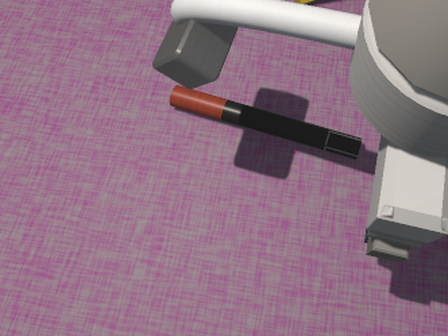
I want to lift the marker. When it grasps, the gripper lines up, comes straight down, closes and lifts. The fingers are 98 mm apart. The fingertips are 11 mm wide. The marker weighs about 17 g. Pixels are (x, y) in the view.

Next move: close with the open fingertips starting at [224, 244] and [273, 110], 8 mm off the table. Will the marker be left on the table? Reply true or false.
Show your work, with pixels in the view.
Way in: clear.
The fingers overlap it by 9 mm from their tips.
Width at the pads: 15 mm
Once gripped, the pads press on it about 5° from head-on.
Weight: about 17 g
Center of mass: [264, 121], 4 mm horizontally from the middle of where it's gripped
The pads can hold that.
Answer: false
